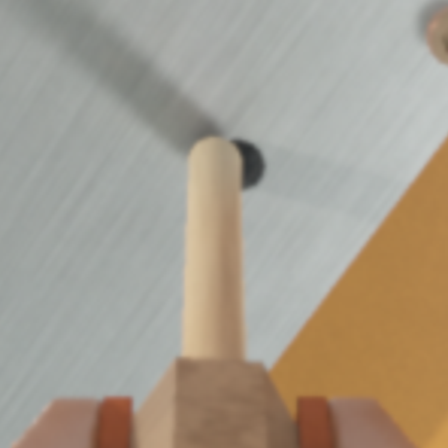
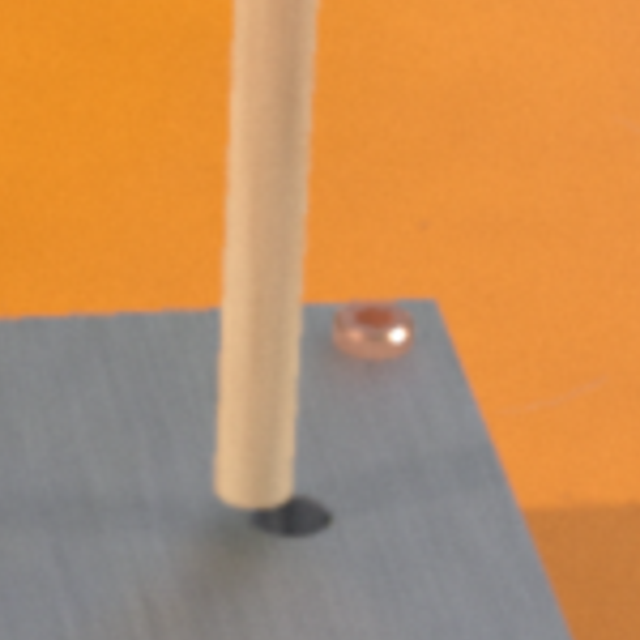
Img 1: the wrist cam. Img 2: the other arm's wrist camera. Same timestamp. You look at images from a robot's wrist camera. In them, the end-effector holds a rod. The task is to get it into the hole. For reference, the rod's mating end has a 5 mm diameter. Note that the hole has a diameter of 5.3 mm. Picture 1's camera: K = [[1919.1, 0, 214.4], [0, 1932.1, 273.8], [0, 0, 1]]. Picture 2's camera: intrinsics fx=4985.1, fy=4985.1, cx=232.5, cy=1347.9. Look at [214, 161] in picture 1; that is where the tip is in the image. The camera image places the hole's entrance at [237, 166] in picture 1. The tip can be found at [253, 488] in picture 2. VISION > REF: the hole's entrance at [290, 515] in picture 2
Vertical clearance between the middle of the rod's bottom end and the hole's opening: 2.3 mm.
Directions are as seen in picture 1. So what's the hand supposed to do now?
Shift the rod 2.2 mm right and 1.4 mm away from the camera. Then slide it straight in.
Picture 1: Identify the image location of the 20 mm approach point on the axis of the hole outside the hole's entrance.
[239, 244]
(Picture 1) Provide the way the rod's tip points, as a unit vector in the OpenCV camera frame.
[0.00, -0.40, 0.92]
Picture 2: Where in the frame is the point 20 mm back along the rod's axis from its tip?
[266, 209]
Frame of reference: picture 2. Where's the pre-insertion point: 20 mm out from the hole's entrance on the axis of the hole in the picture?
[304, 239]
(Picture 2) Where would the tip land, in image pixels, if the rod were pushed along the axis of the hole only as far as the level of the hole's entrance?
[252, 518]
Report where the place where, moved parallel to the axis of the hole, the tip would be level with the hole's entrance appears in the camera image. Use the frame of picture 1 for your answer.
[214, 153]
